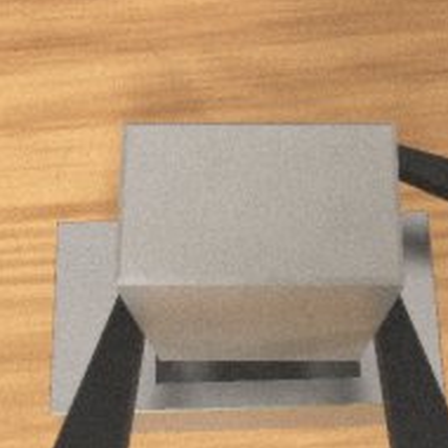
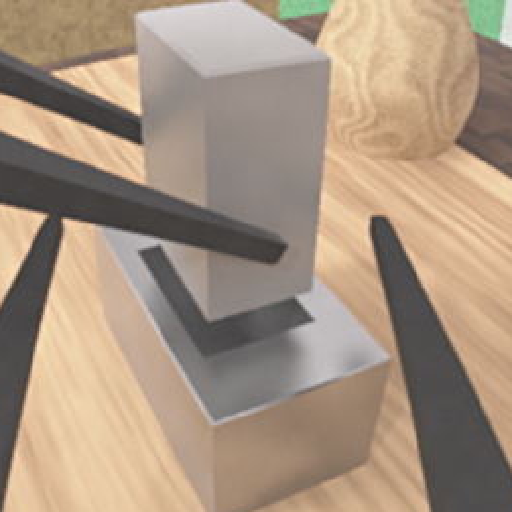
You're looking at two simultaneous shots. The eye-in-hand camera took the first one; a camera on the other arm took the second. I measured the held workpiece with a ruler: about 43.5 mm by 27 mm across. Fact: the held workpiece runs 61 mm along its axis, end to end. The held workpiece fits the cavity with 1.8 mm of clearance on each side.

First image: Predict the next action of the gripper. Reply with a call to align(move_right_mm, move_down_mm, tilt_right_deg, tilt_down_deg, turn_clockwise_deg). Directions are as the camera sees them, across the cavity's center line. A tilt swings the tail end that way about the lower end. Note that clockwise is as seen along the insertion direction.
align(-0.7, 0.9, 0, 0, -2)
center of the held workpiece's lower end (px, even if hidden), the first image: (259, 302)
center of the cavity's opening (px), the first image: (256, 315)
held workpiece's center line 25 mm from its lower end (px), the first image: (259, 269)
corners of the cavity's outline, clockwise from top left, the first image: (156, 256), (352, 251), (361, 377), (155, 383)
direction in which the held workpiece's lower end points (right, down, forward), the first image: [0.00, 0.28, 0.96]
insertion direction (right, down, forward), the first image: [0.00, 0.28, 0.96]
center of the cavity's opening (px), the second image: (220, 283)
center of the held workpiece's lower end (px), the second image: (224, 258)
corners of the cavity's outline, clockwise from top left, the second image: (136, 250), (234, 224), (316, 321), (203, 358)
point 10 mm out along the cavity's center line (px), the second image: (220, 253)
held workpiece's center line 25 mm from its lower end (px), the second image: (224, 174)
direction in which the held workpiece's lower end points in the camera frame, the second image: [0.01, 0.82, 0.57]
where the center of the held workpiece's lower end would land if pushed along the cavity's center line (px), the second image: (224, 284)
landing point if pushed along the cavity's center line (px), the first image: (259, 312)
